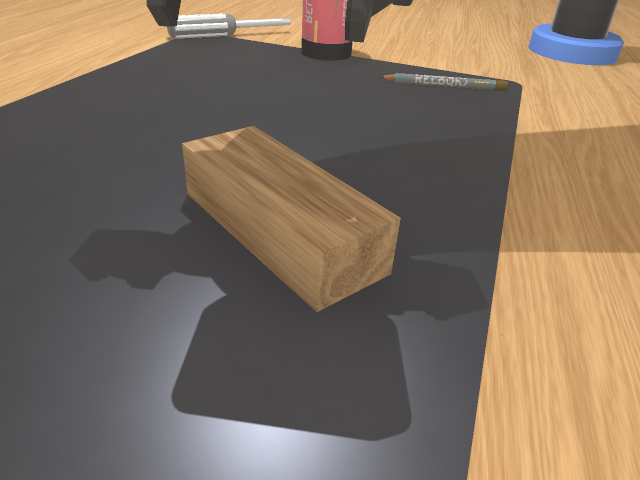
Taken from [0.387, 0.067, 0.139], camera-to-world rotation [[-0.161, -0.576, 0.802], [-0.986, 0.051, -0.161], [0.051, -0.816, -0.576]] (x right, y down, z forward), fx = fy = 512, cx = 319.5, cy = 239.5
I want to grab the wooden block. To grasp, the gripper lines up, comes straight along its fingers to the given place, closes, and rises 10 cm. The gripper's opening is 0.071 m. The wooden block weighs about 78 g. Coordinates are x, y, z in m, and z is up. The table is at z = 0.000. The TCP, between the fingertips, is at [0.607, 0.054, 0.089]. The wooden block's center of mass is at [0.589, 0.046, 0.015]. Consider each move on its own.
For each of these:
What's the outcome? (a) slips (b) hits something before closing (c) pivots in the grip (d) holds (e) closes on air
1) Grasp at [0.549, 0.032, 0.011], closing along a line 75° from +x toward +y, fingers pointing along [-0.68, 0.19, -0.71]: b
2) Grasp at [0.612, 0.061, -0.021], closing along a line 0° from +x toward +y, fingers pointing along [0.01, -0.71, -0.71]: b
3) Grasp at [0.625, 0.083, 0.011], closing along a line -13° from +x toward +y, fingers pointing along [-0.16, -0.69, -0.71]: a
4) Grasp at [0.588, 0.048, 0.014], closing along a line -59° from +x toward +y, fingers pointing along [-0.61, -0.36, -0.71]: d
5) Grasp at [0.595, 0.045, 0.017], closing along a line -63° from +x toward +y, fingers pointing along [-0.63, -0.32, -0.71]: d
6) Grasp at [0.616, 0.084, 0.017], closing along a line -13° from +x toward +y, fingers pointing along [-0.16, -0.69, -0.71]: a
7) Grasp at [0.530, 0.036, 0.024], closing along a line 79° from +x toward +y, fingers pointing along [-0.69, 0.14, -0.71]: a
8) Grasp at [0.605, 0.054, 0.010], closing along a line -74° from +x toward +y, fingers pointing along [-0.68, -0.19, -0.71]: d
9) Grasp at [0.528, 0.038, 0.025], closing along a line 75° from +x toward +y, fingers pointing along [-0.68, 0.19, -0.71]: a
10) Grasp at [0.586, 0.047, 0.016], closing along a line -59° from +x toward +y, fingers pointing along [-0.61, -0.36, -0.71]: d
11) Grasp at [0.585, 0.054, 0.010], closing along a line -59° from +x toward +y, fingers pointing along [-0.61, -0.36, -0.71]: d
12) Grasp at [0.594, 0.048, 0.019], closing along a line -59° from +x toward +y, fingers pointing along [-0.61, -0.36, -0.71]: d
